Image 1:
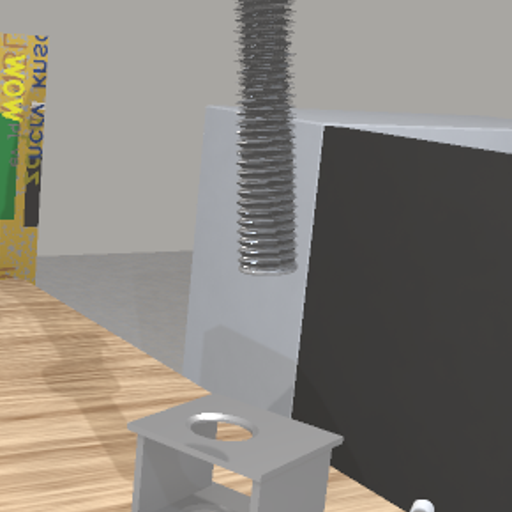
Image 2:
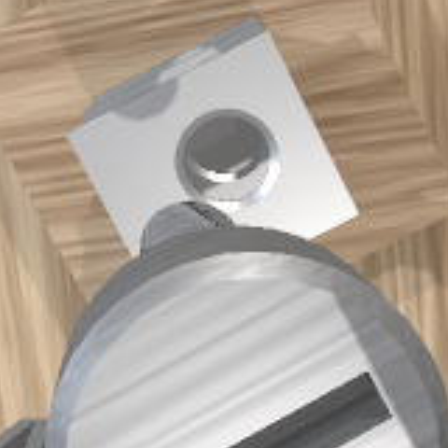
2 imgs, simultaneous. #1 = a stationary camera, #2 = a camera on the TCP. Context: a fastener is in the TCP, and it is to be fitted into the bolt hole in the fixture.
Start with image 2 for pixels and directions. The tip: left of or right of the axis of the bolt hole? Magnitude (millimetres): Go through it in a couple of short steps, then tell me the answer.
Tip at [190, 249], bolt hole at [227, 160]
Gap along the axis ≈ 57.5 mm
Pushed straight in, it lands at [192, 186]
Its miss has a component of 34.9 px left
Scale that way ≈ 4.08 px/mm
Offset = 34.9 / 4.08 = 8.6 mm
Final answer: left, 8.6 mm
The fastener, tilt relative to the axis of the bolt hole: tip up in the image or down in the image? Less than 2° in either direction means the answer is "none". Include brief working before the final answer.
Tip at [190, 249]
50 mm back along its center line: [208, 311]
If it were straight, that would be at [187, 343]
The difference has a component of 31.1 px up in the image
At about 6.56 px/mm, that's 31.1 / 6.56 = 4.7 mm
Its back end leans asin(4.7 / 50) = 5° that way, so its tip points down in the image
Final answer: down
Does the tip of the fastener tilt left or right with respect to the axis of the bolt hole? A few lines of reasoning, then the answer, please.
Tip at [190, 249]
50 mm back along its center line: [208, 311]
If it were straight, that would be at [187, 343]
The difference has a component of 21.3 px right
At about 6.88 px/mm, that's 21.3 / 6.88 = 3.1 mm
Its back end leans asin(3.1 / 50) = 4° that way, so its tip points left
Final answer: left
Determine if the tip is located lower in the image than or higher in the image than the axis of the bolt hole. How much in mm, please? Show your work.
Tip at [190, 249], bolt hole at [227, 160]
Gap along the axis ≈ 57.5 mm
Pushed straight in, it lands at [192, 186]
Its miss has a component of 26.1 px down in the image
Scale that way ≈ 4.0 px/mm
Offset = 26.1 / 4.0 = 6.5 mm
Final answer: lower, 6.5 mm
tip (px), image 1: [267, 270]
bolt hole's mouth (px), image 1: [221, 426]
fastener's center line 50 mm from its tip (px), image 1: [265, 116]
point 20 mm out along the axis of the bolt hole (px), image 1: [227, 371]
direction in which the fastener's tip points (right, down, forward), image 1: [0.04, 0.98, 0.19]
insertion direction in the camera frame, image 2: [0.00, -0.18, 0.98]
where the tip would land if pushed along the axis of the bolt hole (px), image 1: [250, 434]
